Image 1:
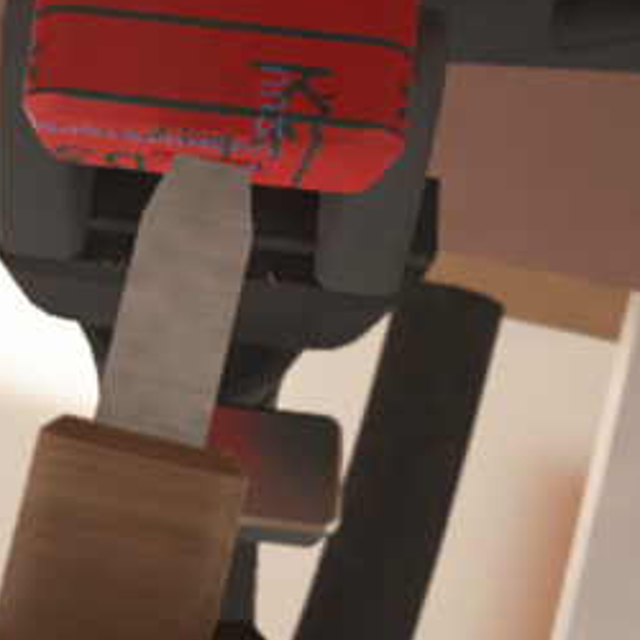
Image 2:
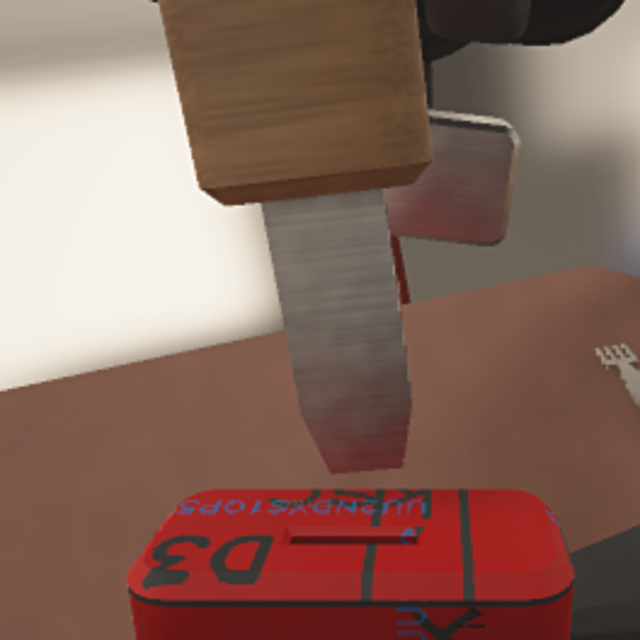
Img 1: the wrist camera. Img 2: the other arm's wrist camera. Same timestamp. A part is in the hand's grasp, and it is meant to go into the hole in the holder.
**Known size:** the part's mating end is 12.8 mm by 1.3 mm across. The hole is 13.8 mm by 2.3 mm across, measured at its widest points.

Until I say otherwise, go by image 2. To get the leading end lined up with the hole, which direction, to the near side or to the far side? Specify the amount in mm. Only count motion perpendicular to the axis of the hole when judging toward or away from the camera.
Near side, 10 mm
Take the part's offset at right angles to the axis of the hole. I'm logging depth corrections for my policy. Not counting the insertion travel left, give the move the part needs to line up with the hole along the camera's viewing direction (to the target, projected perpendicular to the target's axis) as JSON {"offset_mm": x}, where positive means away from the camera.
{"offset_mm": -10}
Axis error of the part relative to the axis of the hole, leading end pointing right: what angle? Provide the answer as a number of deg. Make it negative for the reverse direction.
+7
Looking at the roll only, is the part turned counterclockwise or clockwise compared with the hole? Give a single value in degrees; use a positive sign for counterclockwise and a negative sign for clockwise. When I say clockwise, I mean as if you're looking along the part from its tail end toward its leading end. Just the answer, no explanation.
-2
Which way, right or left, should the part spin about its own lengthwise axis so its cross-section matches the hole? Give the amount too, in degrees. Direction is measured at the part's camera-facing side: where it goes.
Right, 2°
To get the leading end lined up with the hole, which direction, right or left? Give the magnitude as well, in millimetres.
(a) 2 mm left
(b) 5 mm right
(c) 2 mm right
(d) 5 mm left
a
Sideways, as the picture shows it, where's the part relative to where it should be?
Too far right
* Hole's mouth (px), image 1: x=208, y=161
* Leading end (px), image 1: x=212, y=161
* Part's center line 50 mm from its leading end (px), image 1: x=111, y=591
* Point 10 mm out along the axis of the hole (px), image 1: x=199, y=237
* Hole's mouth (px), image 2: x=354, y=535
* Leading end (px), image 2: x=367, y=469
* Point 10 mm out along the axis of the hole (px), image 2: x=350, y=450
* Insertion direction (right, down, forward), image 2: [0.00, 0.95, 0.32]
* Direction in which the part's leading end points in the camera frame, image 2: [0.11, 0.94, 0.33]
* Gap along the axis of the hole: 3 mm
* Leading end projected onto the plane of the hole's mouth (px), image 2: x=368, y=493
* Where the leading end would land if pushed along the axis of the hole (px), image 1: x=215, y=135
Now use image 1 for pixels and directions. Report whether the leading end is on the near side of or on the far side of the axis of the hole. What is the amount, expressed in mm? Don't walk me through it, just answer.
Near side, 10 mm
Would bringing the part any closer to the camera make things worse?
Yes
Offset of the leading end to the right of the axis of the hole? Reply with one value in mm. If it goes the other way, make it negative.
+1
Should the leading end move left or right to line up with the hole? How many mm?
Left, 1 mm
